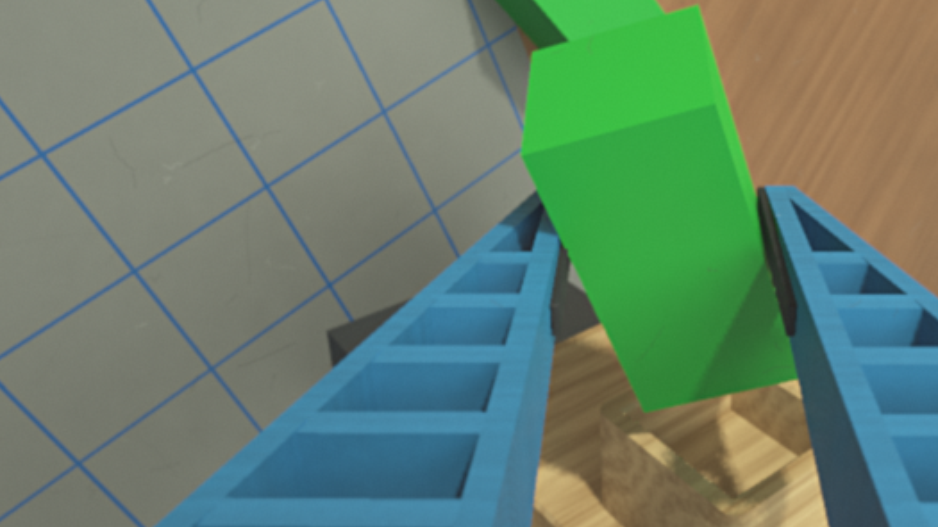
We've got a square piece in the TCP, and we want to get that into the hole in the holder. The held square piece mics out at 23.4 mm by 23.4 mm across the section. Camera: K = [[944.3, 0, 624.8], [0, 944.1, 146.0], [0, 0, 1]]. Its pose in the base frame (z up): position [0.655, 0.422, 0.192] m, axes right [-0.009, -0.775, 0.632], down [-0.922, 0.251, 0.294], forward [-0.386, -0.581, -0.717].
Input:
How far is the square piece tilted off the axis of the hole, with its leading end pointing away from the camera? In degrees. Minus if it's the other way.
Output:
16
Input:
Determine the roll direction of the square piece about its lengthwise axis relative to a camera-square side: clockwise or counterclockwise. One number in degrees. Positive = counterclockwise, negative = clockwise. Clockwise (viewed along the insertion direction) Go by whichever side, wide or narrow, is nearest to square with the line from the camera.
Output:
-10
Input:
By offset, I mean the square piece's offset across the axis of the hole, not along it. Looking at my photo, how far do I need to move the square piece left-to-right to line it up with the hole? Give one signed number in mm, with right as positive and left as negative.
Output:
+3 mm
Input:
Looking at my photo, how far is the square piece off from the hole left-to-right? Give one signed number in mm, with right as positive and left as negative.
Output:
-3 mm
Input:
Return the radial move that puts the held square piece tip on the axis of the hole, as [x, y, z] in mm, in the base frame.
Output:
[0.0, -1.4, 3.5]
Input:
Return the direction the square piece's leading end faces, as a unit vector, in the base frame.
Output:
[-0.93, -0.37, 0.00]
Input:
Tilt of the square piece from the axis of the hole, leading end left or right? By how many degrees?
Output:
Right, 15 degrees
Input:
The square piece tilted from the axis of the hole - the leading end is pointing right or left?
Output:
Right
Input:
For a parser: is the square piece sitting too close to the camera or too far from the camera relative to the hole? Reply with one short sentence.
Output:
It is too far from the camera.
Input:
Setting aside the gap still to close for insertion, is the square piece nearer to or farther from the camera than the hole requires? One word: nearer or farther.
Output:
farther
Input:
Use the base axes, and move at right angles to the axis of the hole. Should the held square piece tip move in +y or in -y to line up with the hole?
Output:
-y
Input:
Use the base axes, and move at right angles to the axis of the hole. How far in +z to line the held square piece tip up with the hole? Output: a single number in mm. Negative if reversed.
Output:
4
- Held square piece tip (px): (714, 335)
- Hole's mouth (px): (733, 416)
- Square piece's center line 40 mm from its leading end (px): (638, 136)
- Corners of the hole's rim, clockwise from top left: (625, 409), (733, 352), (844, 422), (733, 495)
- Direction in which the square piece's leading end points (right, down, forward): [0.30, 0.76, 0.57]
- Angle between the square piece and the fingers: 76 degrees
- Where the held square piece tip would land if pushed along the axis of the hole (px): (711, 408)
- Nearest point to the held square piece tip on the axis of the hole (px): (736, 342)
